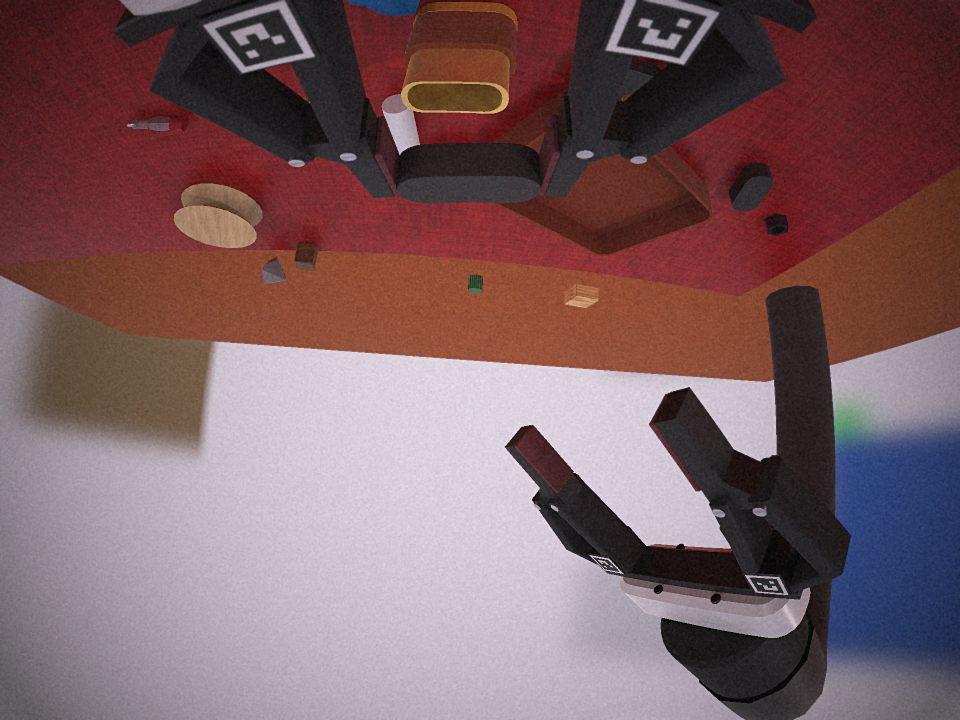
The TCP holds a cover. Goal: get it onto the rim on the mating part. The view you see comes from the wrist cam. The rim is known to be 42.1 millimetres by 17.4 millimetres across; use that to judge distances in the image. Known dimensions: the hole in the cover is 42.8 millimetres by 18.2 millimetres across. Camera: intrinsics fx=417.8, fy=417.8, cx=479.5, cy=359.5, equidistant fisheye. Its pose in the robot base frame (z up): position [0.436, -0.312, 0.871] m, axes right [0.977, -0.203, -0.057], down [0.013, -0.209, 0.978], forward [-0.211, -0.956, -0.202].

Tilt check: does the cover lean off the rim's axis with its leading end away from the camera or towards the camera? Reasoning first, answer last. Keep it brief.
If it were straight, the cover would be seen about 51° from end-on
It's seen about 62° from end-on
Its back end leans 62 - 51 = 11° away from the camera, so its leading end points towards the camera
Answer: towards

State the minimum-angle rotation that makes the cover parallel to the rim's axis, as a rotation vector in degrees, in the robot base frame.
[-12, -1, 0]

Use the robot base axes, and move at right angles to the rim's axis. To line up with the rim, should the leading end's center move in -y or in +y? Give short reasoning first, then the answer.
Move right ≈ -7.8 mm, along [0.95, -0.31, 0.00]
Move away from the camera ≈ 4.3 mm, along [-0.31, -0.95, 0.00]
y: -7.8 × -0.31 + 4.3 × -0.95 = -1.7 mm
Answer: -y

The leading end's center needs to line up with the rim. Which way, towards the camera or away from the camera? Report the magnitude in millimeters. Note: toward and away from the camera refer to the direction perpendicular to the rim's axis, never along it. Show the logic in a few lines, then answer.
Leading end at (469, 158), rim at (454, 97)
Gap along the axis ≈ 35.0 mm
Pushed straight on, it lands at (475, 92)
Its miss has a component of 7.7 px towards the camera
Scale that way ≈ 1.8 px/mm
Offset = 7.7 / 1.8 = 4.3 mm
Answer: 4.3 mm away

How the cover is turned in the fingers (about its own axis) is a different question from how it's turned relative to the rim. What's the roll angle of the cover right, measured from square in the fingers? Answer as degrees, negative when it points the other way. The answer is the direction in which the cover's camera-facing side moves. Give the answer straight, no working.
0

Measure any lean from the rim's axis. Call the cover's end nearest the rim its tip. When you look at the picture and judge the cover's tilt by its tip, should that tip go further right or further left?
The tip should go further right.

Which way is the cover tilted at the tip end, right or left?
Left

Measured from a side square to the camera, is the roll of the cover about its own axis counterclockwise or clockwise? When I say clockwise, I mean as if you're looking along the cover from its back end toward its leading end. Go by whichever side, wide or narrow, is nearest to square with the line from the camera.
counterclockwise

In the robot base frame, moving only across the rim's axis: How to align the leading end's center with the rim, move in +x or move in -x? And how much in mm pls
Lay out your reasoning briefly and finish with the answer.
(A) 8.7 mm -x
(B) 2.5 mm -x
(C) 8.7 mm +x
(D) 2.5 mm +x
Move right ≈ -7.8 mm, along [0.95, -0.31, 0.00]
Move away from the camera ≈ 4.3 mm, along [-0.31, -0.95, 0.00]
x: -7.8 × 0.95 + 4.3 × -0.31 = -8.7 mm
Answer: A

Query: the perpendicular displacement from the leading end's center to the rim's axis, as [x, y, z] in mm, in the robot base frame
[-8.7, -1.6, 0.0]
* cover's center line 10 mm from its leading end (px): (468, 184)
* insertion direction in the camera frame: [0.06, -0.98, 0.20]
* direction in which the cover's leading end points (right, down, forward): [0.00, -1.00, 0.00]
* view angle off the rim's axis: 43°
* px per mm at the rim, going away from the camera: 1.8
